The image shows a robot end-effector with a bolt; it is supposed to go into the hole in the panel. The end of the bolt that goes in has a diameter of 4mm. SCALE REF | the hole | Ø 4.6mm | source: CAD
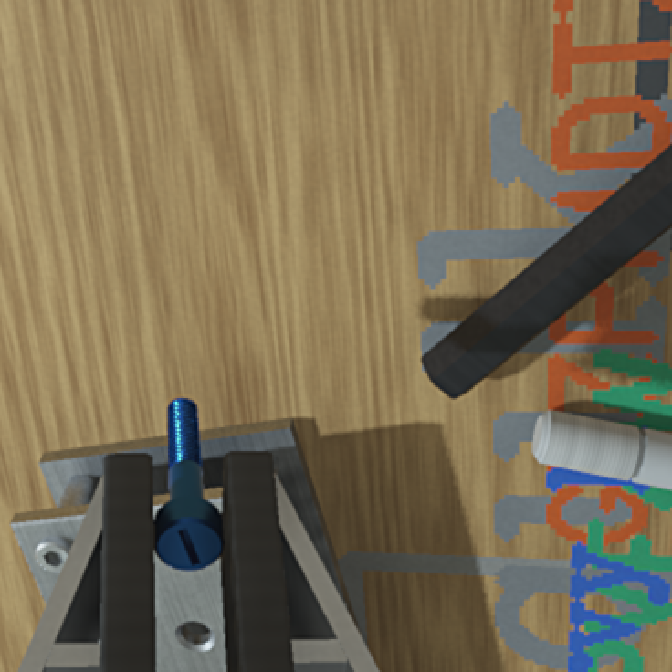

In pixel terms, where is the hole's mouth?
(195, 636)
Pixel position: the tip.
(182, 409)
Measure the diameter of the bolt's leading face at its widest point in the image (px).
32 px
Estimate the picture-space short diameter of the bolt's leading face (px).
26 px
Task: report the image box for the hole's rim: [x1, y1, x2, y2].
[179, 624, 210, 648]
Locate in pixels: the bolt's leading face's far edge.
(179, 422)
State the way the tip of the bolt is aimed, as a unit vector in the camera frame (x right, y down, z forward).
[0.00, -0.49, 0.87]
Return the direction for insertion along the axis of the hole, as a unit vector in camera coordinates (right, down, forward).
[0.21, -0.47, 0.85]
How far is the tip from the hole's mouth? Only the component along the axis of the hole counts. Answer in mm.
6.6 mm
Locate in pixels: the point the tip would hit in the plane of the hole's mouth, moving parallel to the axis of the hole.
(191, 380)
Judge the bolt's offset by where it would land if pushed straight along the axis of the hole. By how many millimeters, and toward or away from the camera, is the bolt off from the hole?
43.4 mm toward the camera.
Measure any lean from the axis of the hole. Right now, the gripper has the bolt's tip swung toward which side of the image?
Left
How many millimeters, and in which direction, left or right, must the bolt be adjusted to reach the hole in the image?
9.9 mm, right
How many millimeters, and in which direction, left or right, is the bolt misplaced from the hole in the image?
9.9 mm, left
